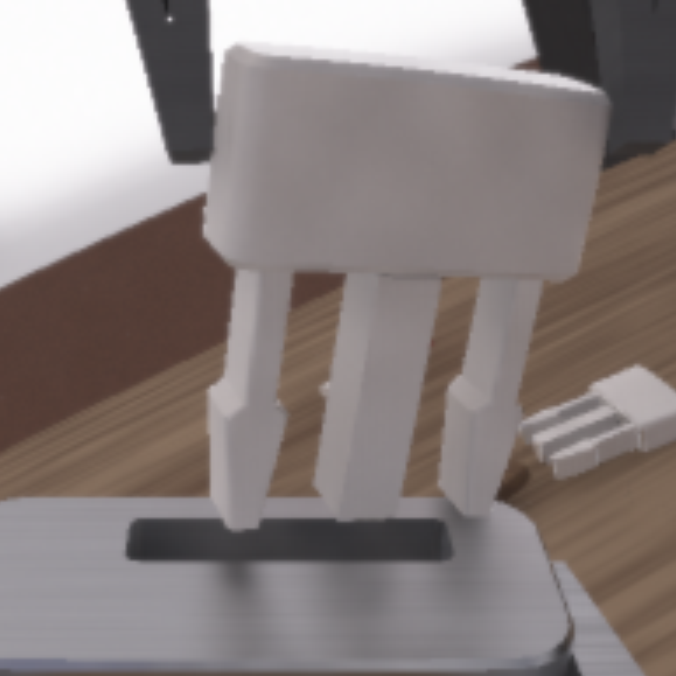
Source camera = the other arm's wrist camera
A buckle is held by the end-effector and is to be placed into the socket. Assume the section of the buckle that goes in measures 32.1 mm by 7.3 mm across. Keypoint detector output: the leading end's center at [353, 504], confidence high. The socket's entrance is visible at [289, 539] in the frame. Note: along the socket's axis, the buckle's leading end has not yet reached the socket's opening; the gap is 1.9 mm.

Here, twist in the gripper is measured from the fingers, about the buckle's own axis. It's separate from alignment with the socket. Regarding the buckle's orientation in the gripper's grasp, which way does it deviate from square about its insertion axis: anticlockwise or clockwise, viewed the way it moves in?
Anticlockwise
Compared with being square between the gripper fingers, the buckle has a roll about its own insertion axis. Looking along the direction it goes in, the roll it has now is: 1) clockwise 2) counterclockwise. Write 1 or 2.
2
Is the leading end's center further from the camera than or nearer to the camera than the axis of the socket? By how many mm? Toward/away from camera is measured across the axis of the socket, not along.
4.1 mm further
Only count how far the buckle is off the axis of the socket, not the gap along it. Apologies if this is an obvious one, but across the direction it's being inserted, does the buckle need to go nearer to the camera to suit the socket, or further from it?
nearer
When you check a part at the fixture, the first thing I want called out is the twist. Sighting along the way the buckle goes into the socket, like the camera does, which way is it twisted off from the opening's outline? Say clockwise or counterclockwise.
counterclockwise
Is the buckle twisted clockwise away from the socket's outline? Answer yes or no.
No
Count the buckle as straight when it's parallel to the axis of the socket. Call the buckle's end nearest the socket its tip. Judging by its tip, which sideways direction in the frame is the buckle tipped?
Left
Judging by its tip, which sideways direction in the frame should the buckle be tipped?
Right
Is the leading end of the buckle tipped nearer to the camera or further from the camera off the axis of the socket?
Nearer
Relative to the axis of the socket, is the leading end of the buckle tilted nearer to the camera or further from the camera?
Nearer
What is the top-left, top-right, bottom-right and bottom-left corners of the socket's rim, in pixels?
[130, 518], [445, 518], [456, 561], [123, 561]
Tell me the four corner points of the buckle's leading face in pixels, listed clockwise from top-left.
[209, 493], [462, 482], [491, 516], [228, 530]
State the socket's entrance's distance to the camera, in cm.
12.0 cm
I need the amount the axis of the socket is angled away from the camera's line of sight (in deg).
57
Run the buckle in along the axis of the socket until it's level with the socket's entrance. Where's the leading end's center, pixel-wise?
[352, 520]
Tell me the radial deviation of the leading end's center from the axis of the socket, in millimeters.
7.6
